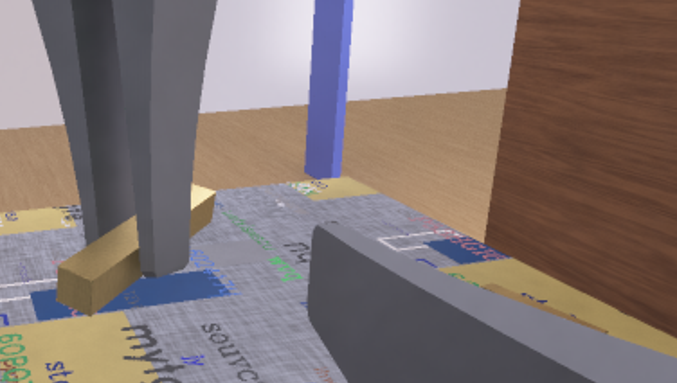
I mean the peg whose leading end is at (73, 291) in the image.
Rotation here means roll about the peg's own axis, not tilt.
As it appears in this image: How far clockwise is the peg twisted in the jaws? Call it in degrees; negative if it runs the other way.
18.7

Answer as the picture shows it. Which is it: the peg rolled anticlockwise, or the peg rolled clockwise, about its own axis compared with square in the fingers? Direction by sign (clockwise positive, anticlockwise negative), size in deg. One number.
18.7

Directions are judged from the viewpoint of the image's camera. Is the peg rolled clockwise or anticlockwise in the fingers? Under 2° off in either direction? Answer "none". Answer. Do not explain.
Clockwise

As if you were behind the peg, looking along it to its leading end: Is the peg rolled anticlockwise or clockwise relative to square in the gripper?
Anticlockwise
